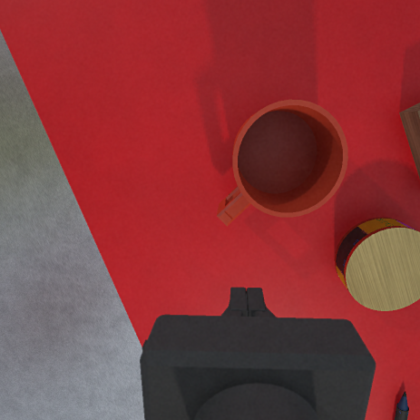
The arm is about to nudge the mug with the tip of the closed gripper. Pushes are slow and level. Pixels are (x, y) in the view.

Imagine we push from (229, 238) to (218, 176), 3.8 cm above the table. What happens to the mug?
It slides, and turns clockwise by about 30° (seen from above).
